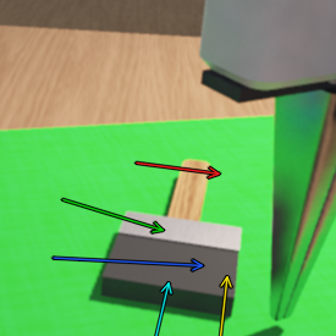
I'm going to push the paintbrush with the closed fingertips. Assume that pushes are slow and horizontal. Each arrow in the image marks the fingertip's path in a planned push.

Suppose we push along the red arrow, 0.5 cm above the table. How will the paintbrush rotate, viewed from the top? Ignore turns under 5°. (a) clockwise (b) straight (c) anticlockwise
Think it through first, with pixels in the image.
The push goes from [136, 162] to [218, 173].
In the image, it goes mostly right.
The center of mass is at [180, 237].
The push's line passes above the center of mass.
Pushing right, above the center of mass, turns it clockwise.
Answer: a
